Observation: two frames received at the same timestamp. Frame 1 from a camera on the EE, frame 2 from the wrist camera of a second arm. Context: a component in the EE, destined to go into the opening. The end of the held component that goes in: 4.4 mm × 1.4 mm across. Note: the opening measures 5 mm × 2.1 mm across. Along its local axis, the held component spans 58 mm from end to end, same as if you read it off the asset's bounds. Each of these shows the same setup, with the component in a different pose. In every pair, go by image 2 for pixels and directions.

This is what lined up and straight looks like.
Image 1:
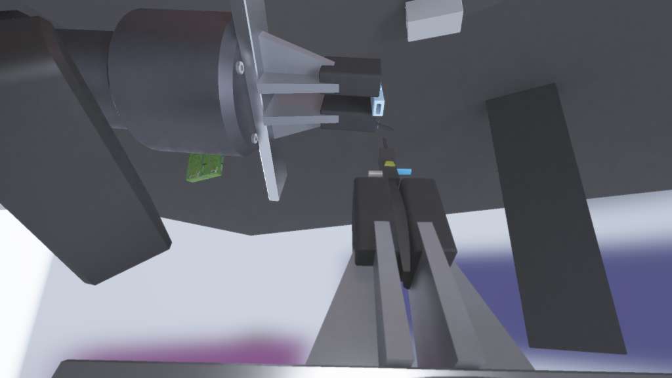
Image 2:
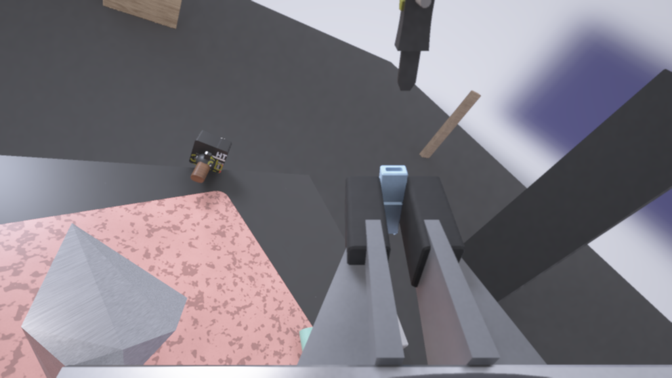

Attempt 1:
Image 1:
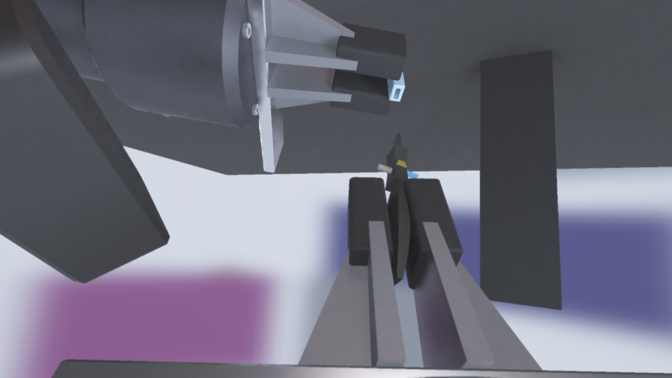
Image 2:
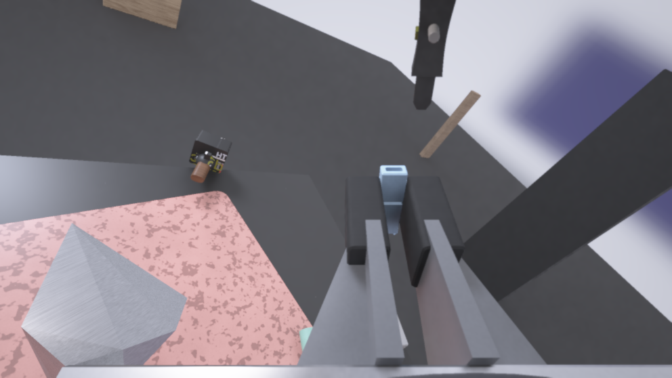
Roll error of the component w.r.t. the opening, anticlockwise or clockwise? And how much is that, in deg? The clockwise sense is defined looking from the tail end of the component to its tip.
clockwise, 11 degrees
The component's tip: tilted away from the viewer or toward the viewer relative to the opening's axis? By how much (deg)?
away, 7 degrees
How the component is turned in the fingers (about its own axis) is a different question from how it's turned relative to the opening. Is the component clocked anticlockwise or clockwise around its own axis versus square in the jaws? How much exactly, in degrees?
clockwise, 18 degrees
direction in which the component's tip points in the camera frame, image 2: [0.06, 0.71, 0.70]
